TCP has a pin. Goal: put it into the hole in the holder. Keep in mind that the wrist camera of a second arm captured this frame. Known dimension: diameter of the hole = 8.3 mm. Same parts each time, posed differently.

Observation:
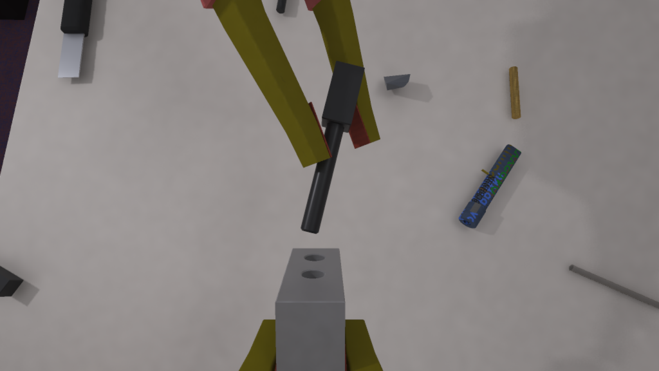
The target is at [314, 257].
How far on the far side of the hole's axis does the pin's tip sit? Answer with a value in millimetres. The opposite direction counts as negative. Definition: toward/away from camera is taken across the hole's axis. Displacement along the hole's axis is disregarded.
2.6
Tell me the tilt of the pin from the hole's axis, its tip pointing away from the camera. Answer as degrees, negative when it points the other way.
-14
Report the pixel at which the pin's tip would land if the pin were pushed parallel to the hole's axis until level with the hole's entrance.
[309, 255]
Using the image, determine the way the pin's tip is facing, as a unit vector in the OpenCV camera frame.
[-0.24, 0.96, -0.13]

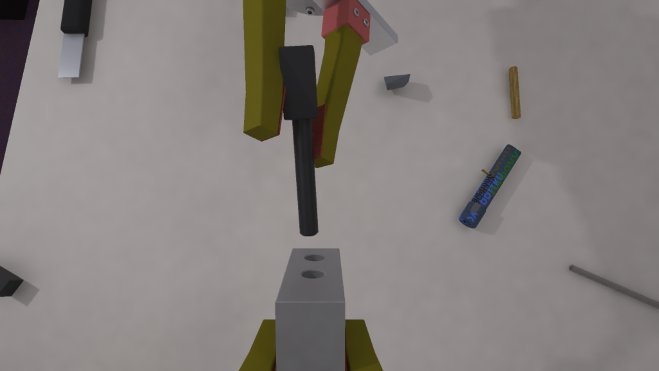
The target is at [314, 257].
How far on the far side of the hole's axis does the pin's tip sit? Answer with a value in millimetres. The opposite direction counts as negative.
2.3
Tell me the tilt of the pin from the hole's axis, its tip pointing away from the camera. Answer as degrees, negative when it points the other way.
3
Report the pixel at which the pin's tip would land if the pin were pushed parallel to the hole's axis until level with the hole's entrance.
[309, 255]
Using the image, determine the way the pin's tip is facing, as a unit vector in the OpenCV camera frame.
[0.05, 0.98, 0.18]

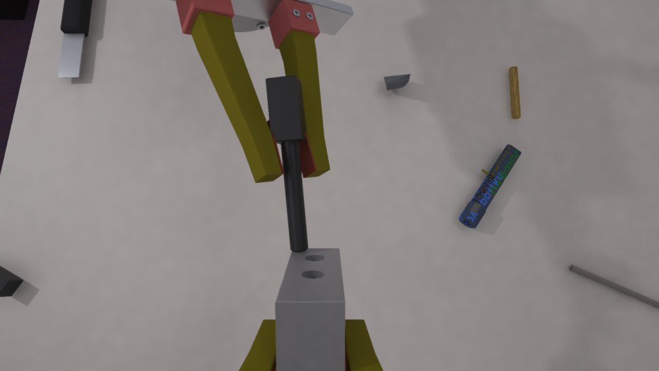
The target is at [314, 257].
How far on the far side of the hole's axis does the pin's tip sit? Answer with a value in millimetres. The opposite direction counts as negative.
7.7
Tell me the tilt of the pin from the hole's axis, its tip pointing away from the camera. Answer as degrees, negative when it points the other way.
-5
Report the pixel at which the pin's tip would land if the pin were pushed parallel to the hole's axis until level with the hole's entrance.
[299, 251]
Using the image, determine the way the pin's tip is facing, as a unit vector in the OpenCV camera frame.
[0.09, 1.00, 0.04]

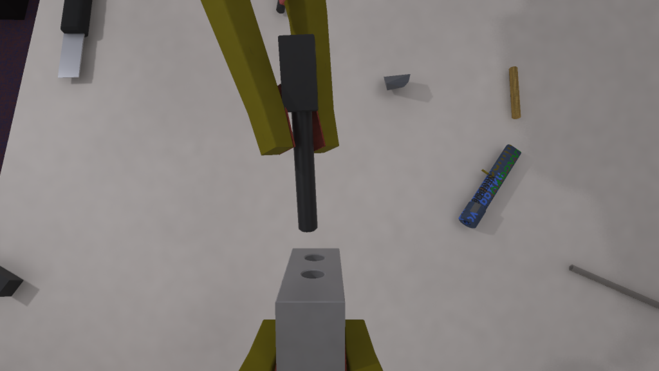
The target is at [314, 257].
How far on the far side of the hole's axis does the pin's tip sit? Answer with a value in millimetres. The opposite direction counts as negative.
-0.9
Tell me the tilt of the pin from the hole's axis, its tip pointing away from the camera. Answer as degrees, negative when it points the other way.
4
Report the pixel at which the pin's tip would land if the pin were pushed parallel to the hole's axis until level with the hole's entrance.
[308, 258]
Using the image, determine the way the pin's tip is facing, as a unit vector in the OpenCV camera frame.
[0.04, 0.98, 0.20]

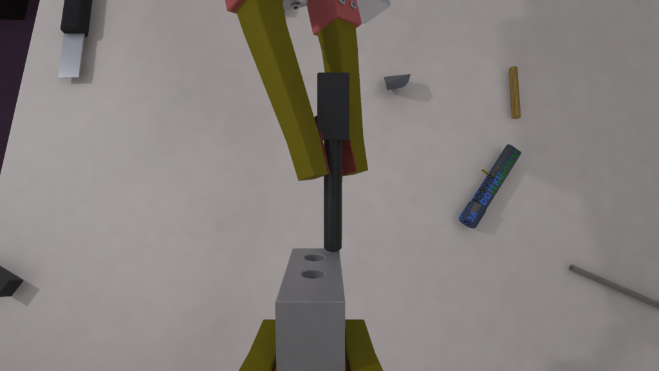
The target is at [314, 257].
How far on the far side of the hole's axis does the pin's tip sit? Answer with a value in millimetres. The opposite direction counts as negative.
7.3
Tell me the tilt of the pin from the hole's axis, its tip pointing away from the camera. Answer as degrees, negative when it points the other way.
0
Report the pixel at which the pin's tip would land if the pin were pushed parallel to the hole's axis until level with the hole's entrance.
[332, 251]
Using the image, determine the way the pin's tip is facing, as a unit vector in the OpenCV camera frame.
[0.00, 0.99, 0.13]

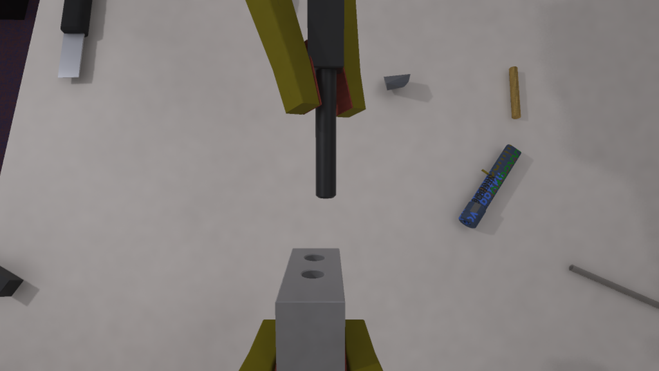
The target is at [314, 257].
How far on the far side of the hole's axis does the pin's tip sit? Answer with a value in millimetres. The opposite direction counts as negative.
-7.2
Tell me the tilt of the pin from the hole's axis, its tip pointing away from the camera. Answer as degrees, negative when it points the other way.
0
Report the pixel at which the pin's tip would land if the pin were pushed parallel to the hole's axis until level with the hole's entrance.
[325, 263]
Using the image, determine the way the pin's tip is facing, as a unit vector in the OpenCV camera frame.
[0.00, 0.99, 0.12]

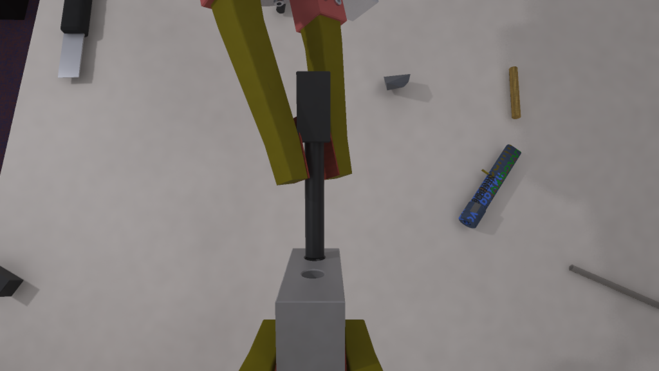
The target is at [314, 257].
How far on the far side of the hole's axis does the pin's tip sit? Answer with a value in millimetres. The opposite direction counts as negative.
0.0
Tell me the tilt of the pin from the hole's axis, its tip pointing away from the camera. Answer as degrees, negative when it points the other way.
0
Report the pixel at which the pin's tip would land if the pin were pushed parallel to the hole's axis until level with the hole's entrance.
[314, 257]
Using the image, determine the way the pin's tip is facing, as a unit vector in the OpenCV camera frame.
[0.00, 0.99, 0.13]

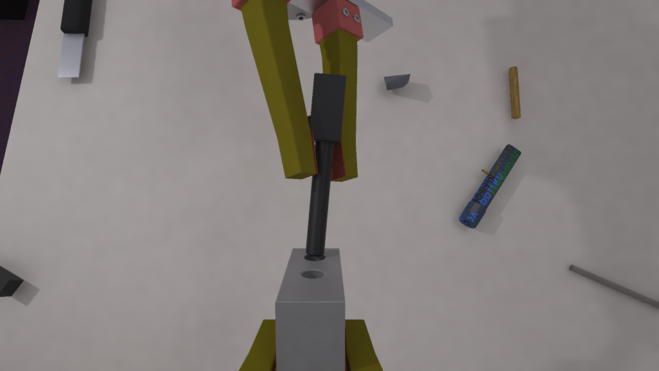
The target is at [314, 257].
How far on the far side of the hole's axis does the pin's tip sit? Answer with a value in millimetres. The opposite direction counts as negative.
1.6
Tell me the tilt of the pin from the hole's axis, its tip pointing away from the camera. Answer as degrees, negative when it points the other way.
-5
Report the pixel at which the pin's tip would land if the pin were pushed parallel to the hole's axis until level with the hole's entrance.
[314, 256]
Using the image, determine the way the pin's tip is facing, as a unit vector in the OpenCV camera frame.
[-0.09, 1.00, 0.04]
